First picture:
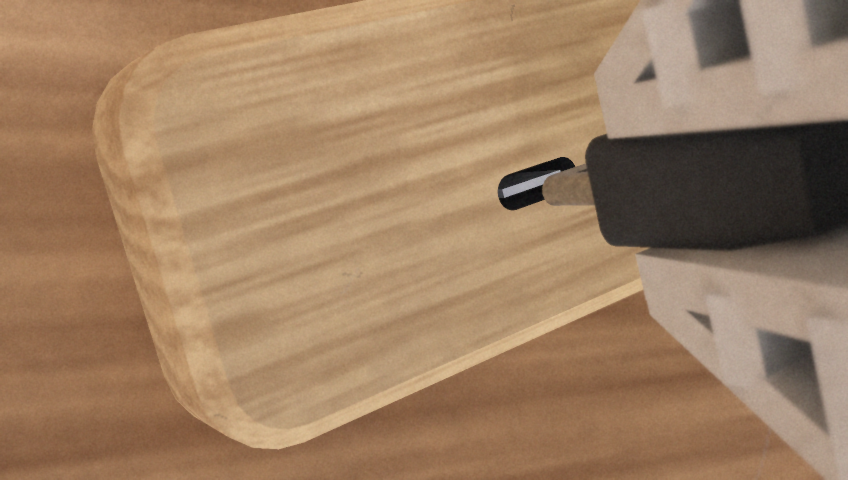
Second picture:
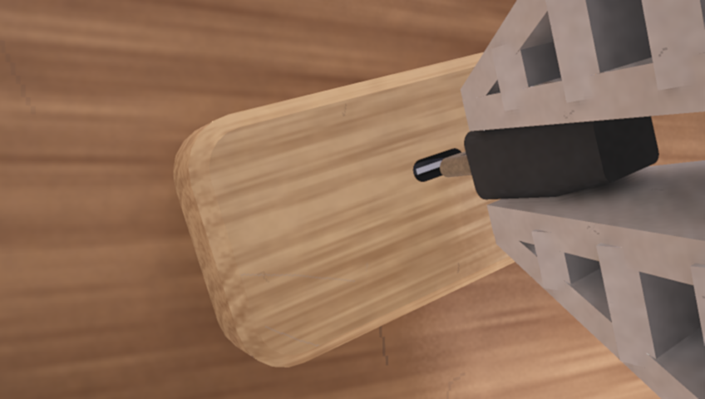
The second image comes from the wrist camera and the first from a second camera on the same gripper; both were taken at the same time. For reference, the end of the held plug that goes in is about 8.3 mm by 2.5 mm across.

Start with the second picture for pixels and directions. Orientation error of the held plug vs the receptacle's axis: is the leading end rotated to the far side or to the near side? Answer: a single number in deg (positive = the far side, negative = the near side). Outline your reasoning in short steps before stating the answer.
Leading end at (463, 161)
20 mm back along its center line: (590, 144)
If it were straight, that would be at (591, 145)
The difference has a component of 0.4 px to the near side
At about 6.9 px/mm, that's 0.4 / 6.9 = 0.1 mm
Its tail end leans asin(0.1 / 20) = 0° that way
Answer: 0
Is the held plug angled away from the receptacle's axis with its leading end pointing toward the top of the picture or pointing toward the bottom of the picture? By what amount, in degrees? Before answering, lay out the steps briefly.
Leading end at (463, 161)
20 mm back along its center line: (590, 144)
If it were straight, that would be at (591, 145)
The difference has a component of 1.0 px toward the top of the picture
At about 10.02 px/mm, that's 1.0 / 10.02 = 0.1 mm
Its tail end leans asin(0.1 / 20) = 0° that way
Answer: 0°
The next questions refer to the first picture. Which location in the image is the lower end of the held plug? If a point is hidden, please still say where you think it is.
(579, 180)
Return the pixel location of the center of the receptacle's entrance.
(538, 183)
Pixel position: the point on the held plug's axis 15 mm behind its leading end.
(725, 173)
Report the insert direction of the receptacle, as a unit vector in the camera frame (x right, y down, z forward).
[-0.52, -0.02, 0.85]
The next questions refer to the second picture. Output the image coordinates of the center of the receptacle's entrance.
(439, 164)
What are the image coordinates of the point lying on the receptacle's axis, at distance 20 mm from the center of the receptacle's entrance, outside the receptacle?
(550, 150)
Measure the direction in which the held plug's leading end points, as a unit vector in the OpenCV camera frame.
[-0.47, 0.03, 0.88]
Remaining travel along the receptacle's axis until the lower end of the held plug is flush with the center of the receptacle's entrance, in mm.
5.3 mm
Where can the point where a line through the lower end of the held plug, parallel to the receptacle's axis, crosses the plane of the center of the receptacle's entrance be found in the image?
(439, 164)
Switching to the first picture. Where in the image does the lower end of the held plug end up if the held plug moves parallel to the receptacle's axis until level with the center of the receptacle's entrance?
(538, 183)
